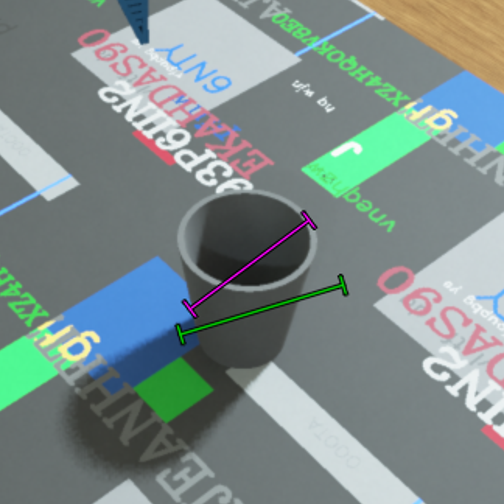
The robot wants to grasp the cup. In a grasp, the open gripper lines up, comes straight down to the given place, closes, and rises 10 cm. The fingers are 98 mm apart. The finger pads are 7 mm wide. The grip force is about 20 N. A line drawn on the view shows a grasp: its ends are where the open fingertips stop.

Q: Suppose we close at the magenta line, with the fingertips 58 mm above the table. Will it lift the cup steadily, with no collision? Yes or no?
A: Yes
